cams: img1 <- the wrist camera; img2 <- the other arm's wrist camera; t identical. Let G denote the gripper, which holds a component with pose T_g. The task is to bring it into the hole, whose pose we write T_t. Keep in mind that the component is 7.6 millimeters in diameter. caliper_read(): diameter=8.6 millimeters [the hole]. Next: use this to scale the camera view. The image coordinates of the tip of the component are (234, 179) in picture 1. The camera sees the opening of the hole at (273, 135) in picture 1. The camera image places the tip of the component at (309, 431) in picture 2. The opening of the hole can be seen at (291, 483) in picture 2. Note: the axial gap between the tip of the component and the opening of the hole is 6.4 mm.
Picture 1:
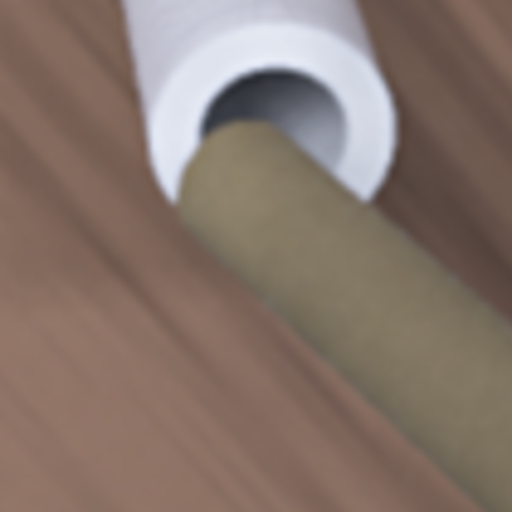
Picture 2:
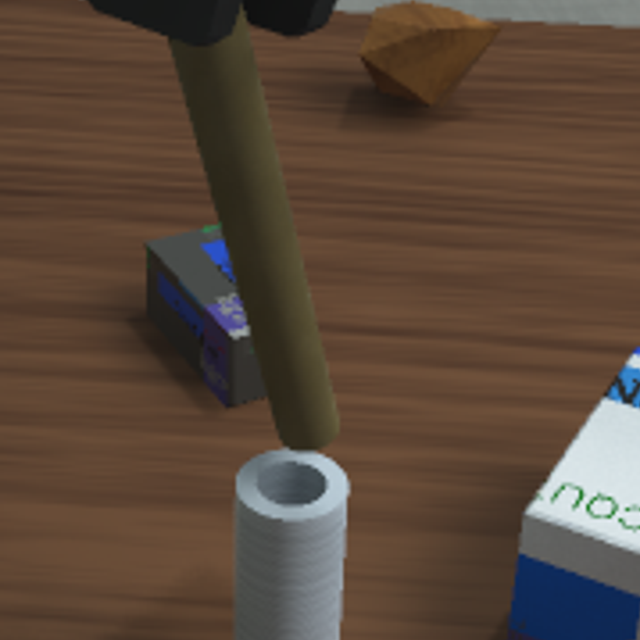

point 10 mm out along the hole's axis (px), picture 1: (292, 208)
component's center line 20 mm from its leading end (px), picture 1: (392, 321)
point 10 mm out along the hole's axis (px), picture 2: (293, 417)
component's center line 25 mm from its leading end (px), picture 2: (273, 291)
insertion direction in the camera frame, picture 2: [-0.03, 0.83, 0.56]
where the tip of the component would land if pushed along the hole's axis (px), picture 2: (308, 473)
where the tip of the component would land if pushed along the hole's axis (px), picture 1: (223, 133)

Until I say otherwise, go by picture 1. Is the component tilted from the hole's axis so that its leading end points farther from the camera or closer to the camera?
closer

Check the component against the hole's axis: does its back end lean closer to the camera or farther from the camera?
farther

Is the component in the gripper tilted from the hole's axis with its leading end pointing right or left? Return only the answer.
left

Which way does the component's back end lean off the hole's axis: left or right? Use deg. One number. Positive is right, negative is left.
17.8

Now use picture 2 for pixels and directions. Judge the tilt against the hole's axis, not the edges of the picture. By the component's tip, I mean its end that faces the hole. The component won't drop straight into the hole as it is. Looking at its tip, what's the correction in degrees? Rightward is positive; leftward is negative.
-10.6°
